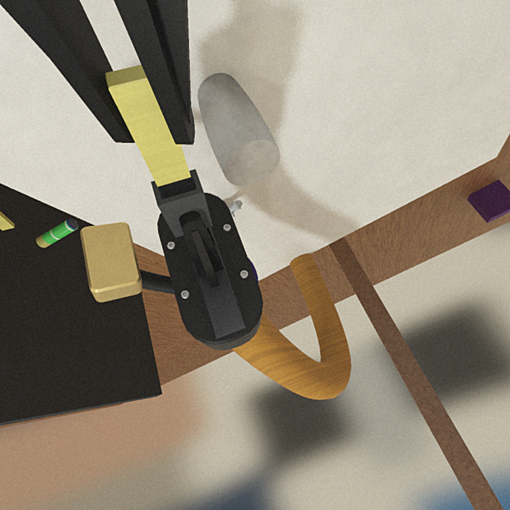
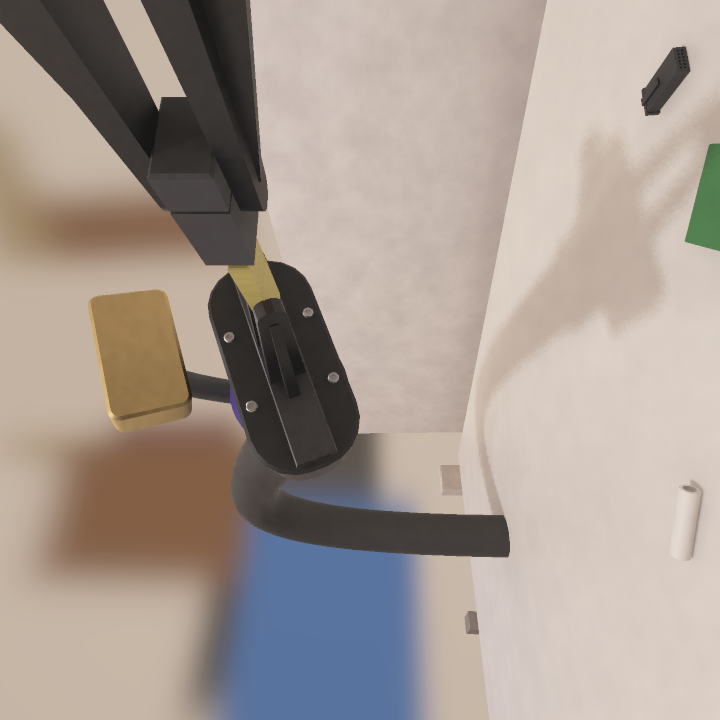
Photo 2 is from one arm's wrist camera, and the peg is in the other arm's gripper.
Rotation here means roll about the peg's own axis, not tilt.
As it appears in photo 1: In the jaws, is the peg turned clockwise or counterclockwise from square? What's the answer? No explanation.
counterclockwise

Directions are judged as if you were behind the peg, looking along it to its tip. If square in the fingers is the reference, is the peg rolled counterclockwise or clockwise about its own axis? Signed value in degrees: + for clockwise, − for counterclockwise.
-21

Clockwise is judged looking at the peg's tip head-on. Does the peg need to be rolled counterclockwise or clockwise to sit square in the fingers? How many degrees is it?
counterclockwise, 21°

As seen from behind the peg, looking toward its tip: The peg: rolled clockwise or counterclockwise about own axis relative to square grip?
counterclockwise
